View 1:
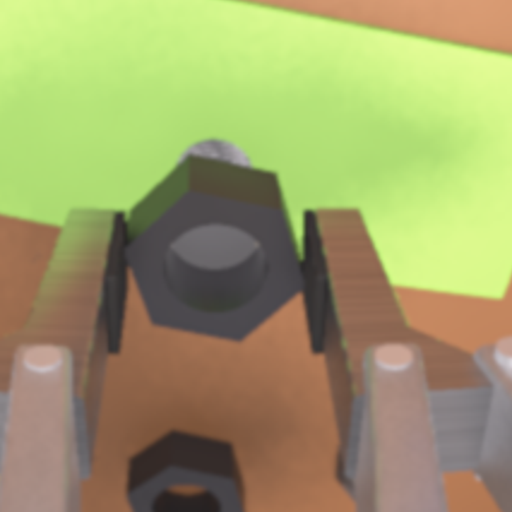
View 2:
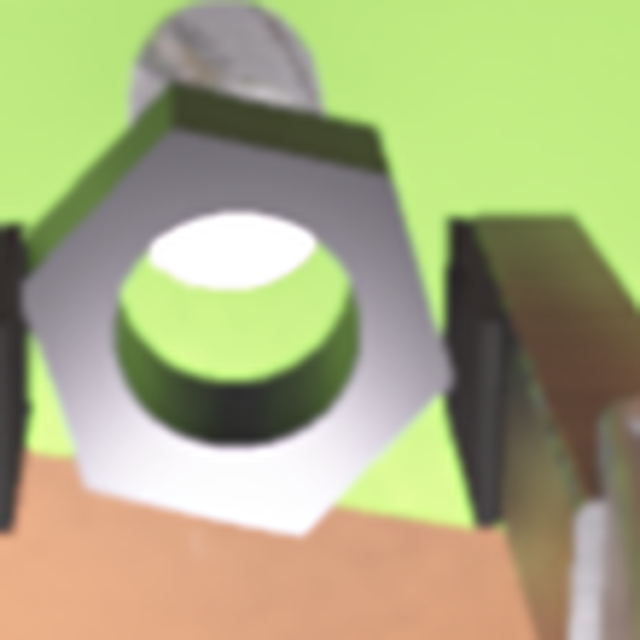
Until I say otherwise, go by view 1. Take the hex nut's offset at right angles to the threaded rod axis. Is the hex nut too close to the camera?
Yes.
